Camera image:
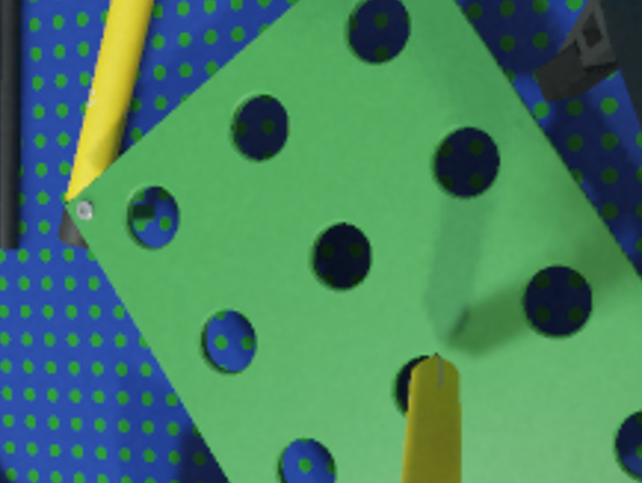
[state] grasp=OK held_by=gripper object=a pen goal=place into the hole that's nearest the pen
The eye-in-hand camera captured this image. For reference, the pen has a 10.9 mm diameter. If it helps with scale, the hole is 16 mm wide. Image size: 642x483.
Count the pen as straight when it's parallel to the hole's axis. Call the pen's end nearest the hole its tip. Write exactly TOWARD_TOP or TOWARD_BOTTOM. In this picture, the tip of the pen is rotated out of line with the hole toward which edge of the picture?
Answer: TOWARD_TOP
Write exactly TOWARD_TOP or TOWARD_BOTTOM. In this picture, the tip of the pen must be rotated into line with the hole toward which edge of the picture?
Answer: TOWARD_BOTTOM
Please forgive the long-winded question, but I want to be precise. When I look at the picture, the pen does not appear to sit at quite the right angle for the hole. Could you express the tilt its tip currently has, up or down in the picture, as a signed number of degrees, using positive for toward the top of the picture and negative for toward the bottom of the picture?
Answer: +22°
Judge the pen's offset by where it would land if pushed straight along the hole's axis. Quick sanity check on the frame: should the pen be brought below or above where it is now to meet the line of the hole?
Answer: Below
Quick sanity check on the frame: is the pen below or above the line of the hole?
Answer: Above
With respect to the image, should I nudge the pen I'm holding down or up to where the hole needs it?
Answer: down
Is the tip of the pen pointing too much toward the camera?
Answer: No
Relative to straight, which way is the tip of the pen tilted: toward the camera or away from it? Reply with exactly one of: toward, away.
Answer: away
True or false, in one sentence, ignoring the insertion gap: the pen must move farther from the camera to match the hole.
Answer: True, it must move farther from the camera.
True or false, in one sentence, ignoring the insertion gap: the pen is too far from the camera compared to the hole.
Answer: False, it is not too far from the camera.
